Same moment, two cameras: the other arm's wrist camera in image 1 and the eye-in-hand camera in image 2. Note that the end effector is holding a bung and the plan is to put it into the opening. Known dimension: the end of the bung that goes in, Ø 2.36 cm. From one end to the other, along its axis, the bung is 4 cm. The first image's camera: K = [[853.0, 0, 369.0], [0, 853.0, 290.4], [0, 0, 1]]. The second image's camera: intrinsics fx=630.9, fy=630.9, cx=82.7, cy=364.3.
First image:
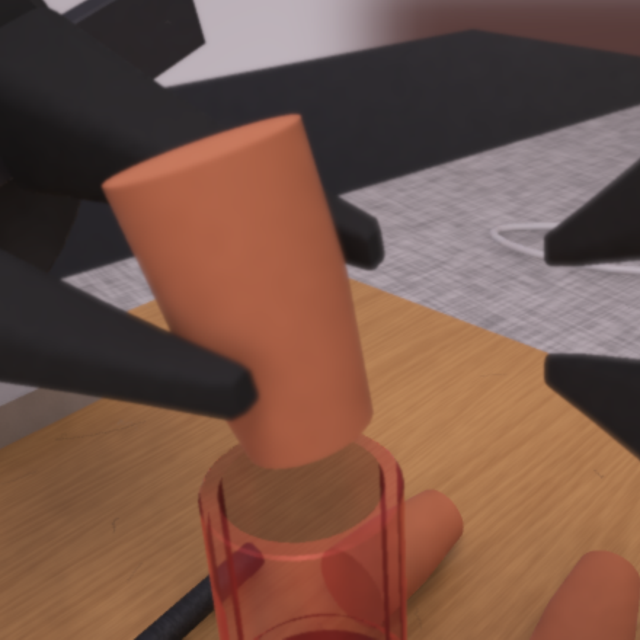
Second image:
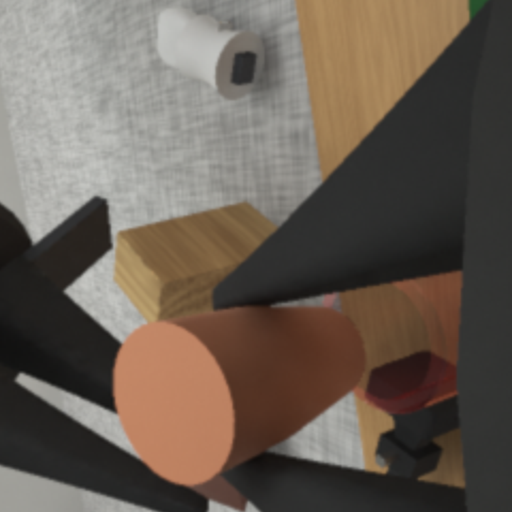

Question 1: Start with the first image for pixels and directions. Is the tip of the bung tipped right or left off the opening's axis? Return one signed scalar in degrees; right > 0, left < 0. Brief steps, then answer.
Tip at x=310, y=429
30 mm back along its center line: x=231, y=225
If it were straight, that would be at x=294, y=223
The difference has a component of 63.7 px left
At about 8.26 px/mm, that's 63.7 / 8.26 = 7.7 mm
Its tail end leans asin(7.7 / 30) = 15° that way, so its tip points right
Answer: 15
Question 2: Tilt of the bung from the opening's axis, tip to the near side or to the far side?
near side
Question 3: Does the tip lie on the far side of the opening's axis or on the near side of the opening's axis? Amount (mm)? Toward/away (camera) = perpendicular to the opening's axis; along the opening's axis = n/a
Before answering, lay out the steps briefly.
The first image: tip at x=310, y=429, opening at x=301, y=483
The second image: tip at x=320, y=353, opening at x=375, y=339
Let g be the gap along the axis, d the offset away from the first image's camera, and s the offset to the right in the first image
s ≈ 1.8 mm
In the first image it looks 6.9 mm out along the axis: 0.78 g + 0.63 d - 0.01 s = 6.9
In the second image it looks 9.7 mm out along the axis: 0.74 g - 0.35 d + 0.58 s = 9.7
Solving: g = 10.7 mm, d = -2.2 mm
Answer: 2.2 mm to the near side
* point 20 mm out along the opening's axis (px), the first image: x=291, y=364
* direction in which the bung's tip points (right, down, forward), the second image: [0.79, -0.20, 0.58]
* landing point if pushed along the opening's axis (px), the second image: x=364, y=338
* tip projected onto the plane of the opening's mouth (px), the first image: x=315, y=492
